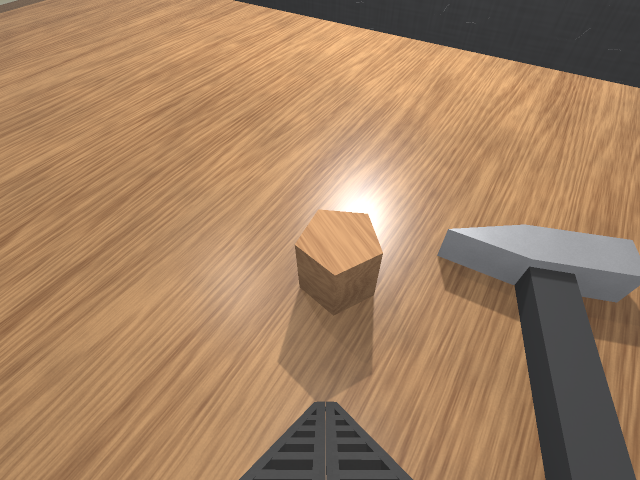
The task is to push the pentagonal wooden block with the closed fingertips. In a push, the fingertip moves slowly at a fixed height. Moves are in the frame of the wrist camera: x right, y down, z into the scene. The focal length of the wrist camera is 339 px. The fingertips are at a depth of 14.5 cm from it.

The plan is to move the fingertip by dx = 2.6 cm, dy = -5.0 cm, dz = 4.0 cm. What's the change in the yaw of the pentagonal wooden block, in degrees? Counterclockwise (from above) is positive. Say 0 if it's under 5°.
26
